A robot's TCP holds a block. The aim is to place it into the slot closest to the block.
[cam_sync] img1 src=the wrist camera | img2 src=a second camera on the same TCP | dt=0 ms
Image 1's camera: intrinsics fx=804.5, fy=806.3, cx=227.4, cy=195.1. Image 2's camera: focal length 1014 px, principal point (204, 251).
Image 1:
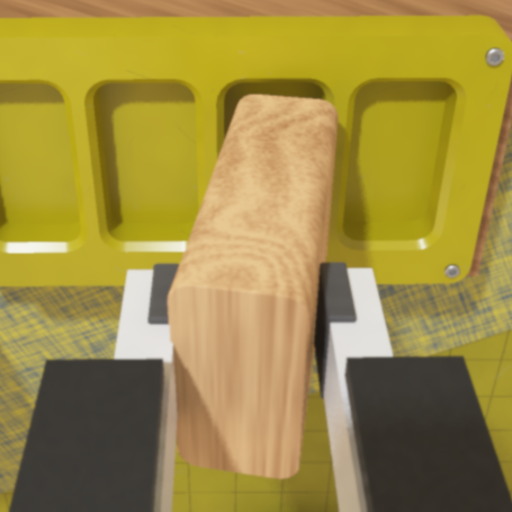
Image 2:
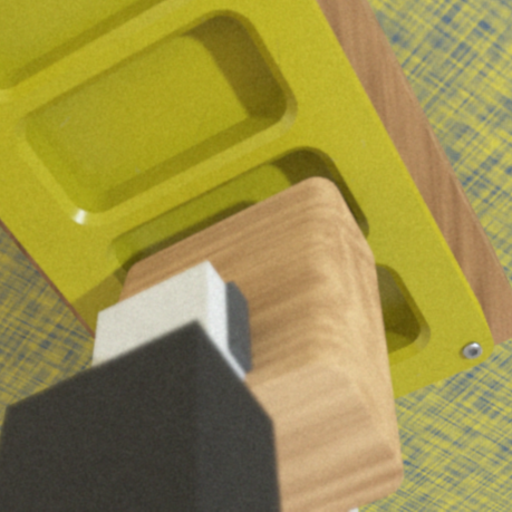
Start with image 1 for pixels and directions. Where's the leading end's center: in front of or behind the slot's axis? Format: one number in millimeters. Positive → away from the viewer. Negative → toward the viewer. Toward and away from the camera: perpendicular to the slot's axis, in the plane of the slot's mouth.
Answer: -1.1
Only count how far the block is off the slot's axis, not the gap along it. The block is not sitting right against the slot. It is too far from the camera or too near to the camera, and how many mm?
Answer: Too near to the camera, by 1.1 mm.
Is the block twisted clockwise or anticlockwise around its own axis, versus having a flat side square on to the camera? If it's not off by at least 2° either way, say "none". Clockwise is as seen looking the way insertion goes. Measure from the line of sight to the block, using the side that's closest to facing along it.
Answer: anticlockwise
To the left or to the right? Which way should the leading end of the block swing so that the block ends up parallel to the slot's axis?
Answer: left
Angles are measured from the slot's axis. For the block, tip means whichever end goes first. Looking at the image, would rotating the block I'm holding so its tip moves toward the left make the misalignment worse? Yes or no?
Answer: No
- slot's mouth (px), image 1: (273, 170)
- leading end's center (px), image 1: (284, 181)
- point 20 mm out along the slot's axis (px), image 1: (277, 213)
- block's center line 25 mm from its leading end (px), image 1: (271, 238)
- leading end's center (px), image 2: (248, 269)
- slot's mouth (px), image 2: (236, 244)
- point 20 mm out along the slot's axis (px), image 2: (239, 299)
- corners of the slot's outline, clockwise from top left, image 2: (105, 250), (313, 146), (368, 238), (168, 331)
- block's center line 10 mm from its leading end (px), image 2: (246, 291)
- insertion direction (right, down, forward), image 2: [-0.01, -0.56, 0.83]
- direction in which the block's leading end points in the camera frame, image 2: [0.09, -0.42, 0.90]
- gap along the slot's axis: 7.6 mm
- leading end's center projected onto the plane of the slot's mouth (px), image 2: (247, 250)
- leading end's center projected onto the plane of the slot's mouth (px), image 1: (282, 166)
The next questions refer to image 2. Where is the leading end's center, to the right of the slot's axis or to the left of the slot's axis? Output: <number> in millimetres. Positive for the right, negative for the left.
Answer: +2.3
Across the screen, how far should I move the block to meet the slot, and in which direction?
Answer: 2.3 mm to the left
